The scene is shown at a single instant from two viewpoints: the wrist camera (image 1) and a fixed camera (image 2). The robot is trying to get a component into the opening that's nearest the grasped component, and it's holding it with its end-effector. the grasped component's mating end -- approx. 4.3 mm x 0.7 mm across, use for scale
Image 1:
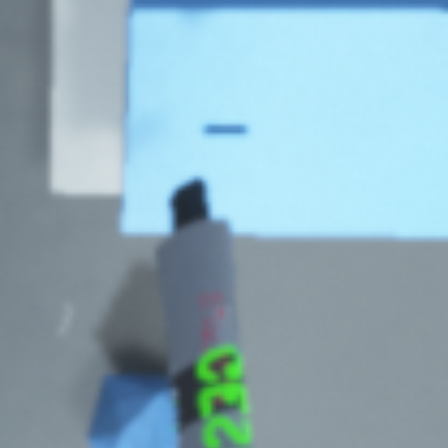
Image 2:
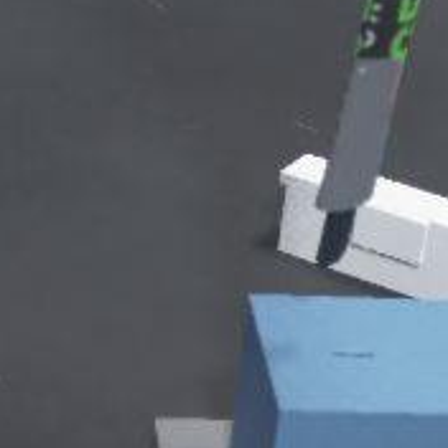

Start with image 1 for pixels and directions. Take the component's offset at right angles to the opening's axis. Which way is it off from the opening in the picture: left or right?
Left
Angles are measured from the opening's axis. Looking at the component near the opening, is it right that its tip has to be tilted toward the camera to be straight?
No
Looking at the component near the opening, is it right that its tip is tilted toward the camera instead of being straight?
Yes
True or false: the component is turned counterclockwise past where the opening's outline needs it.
True
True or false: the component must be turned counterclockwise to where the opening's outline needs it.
False
